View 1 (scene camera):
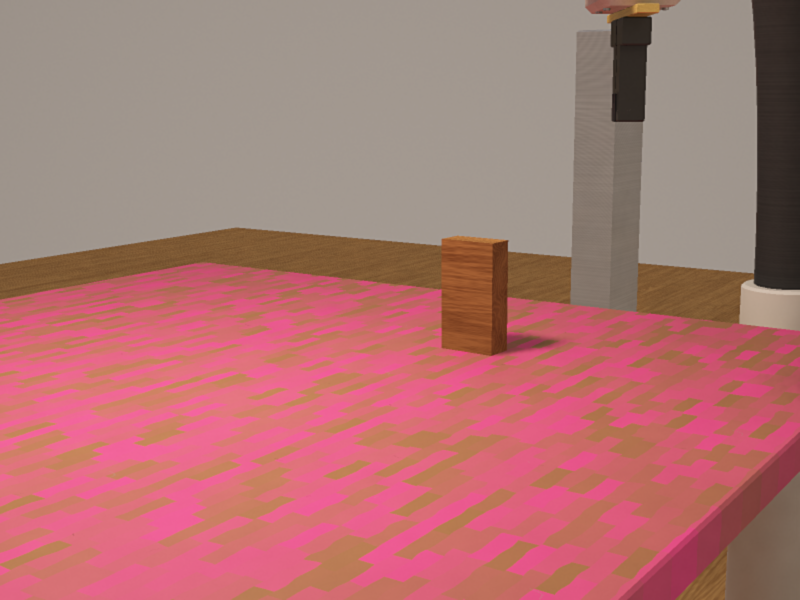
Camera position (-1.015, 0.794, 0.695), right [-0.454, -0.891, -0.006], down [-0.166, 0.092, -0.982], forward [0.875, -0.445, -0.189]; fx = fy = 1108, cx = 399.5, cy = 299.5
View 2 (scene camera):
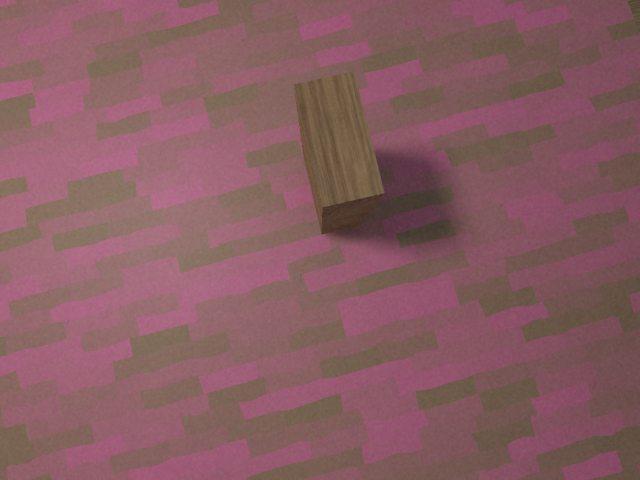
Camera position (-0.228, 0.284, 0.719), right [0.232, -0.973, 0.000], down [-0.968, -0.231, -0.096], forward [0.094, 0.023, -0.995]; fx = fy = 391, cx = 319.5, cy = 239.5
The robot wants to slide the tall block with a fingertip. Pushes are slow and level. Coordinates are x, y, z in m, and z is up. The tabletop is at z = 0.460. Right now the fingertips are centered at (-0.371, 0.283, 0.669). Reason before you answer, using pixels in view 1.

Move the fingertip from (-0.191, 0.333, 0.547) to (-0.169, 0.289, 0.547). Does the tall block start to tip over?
Center of mass: (474, 294)
Path: (443, 260) to (474, 253)
The push is 0.087 m up, and the edge of the base is 0.013 m past the center of mass.
Tipping takes table friction over about 0.1, and most tables have more.
Answer: Yes.
